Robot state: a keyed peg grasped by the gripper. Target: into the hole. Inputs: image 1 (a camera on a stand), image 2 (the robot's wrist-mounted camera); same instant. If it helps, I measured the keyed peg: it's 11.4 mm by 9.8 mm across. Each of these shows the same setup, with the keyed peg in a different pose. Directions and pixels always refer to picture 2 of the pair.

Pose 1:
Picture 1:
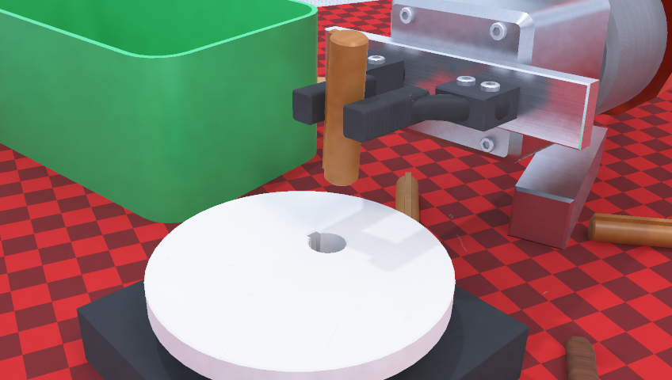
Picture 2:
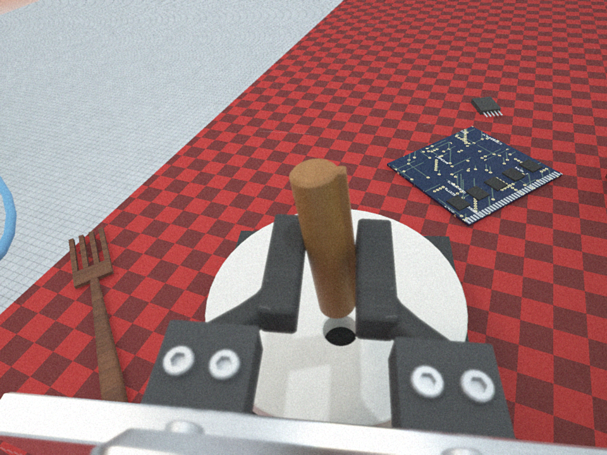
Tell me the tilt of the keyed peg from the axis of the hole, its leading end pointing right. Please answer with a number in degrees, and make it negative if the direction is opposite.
+5
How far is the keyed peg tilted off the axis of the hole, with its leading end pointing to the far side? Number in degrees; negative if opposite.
-3
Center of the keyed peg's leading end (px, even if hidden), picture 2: (337, 305)
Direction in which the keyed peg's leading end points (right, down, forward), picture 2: [0.17, 0.74, 0.65]
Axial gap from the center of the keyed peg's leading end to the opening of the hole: 19.9 mm

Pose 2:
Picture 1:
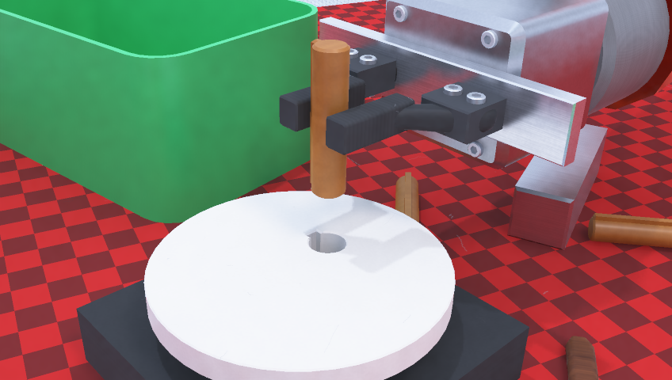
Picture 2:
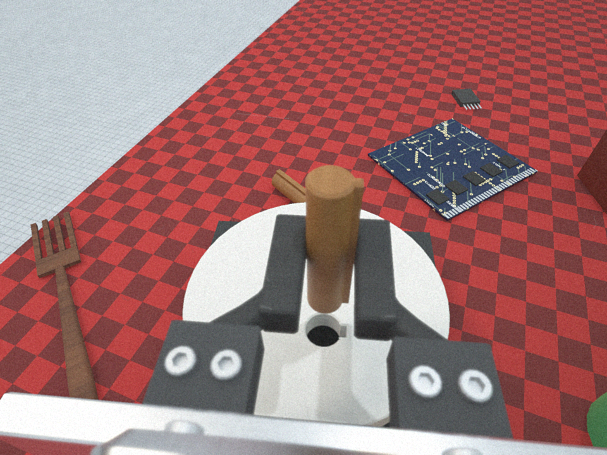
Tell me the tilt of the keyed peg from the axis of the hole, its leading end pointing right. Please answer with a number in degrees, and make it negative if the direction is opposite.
0
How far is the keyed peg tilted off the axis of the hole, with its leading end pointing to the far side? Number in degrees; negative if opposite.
0
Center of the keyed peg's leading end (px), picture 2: (324, 299)
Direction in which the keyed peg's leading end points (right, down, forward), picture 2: [0.02, 0.67, 0.74]
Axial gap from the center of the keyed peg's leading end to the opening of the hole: 17.0 mm

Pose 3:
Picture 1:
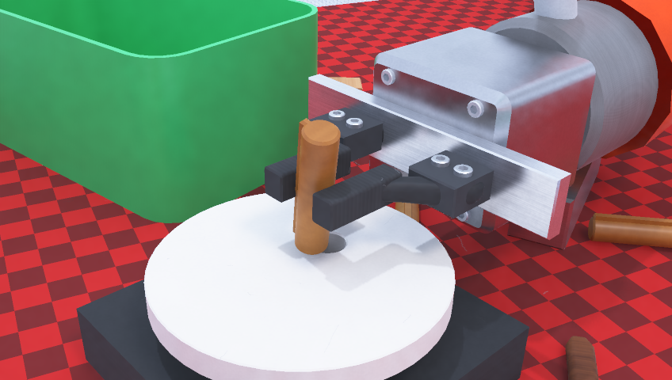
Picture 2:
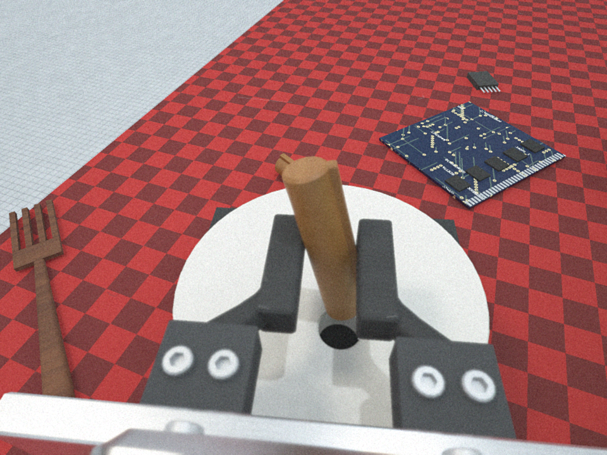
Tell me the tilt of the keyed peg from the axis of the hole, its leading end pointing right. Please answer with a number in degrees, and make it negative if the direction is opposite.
+15
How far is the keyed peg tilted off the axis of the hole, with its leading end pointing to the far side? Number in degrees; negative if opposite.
-8
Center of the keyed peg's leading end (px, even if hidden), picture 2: (344, 307)
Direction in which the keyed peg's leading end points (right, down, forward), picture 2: [0.25, 0.77, 0.59]
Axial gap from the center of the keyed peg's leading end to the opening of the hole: 1.4 mm
